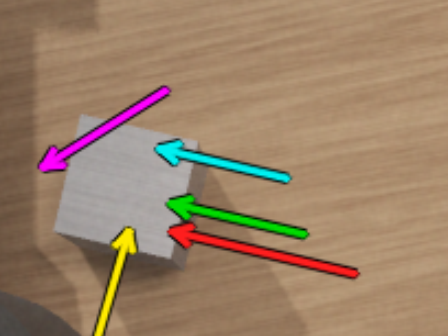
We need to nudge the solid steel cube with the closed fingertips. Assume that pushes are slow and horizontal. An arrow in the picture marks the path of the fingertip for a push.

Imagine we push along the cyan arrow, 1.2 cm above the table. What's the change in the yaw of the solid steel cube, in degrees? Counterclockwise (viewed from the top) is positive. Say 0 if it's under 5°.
51
